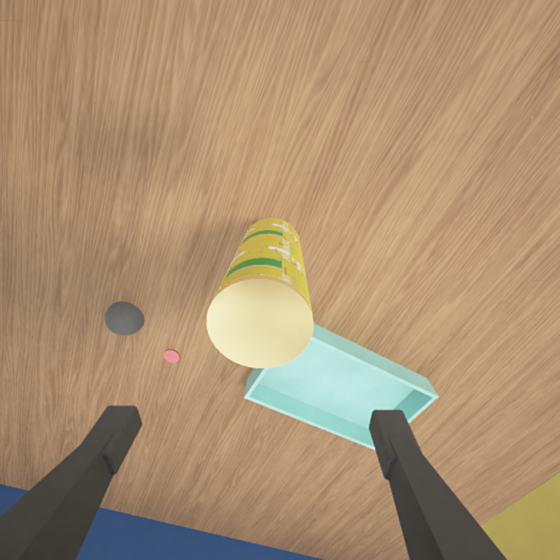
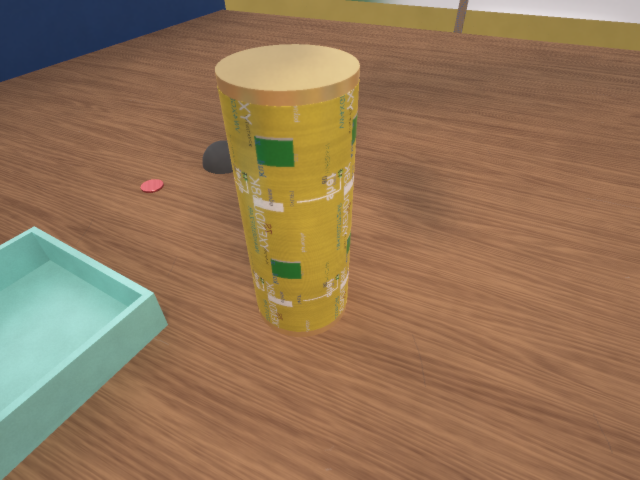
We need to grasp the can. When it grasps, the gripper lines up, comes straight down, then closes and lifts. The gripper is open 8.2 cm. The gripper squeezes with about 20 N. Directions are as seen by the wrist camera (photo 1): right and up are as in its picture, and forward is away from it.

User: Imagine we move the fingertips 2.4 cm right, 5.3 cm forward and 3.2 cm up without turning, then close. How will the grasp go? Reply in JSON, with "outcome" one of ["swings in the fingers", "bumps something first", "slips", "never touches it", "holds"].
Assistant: {"outcome": "bumps something first"}

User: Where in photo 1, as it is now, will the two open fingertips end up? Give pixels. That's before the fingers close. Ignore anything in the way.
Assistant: (233, 310) and (382, 312)

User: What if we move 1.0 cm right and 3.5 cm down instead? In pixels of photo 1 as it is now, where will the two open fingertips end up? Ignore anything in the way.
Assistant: (167, 513) and (396, 518)

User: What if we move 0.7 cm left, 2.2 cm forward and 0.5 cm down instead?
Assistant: (150, 400) and (337, 403)

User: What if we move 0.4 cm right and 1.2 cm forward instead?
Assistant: (165, 400) and (369, 403)

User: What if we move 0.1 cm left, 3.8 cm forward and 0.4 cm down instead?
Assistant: (178, 384) and (342, 386)

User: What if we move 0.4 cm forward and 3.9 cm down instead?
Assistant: (146, 512) and (366, 517)
